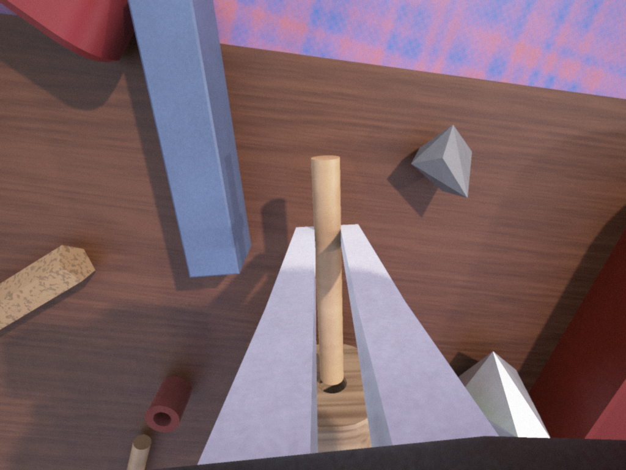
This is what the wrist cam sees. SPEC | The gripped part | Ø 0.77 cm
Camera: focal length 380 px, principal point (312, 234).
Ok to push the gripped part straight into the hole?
Yes. It's lined up and straight, so slide it straight in.
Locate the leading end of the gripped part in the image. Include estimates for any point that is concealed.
(331, 376)
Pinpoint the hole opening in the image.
(332, 382)
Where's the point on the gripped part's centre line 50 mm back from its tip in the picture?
(327, 235)
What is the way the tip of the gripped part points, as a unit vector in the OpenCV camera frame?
[0.04, 0.94, 0.35]
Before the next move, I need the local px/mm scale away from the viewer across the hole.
2.1
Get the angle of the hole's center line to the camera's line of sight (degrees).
48°
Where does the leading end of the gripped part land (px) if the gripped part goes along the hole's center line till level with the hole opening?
(332, 382)
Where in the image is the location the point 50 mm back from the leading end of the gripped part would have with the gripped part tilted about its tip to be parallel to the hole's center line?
(326, 235)
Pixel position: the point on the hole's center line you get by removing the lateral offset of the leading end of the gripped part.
(331, 376)
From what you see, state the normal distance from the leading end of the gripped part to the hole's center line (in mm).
0.1 mm
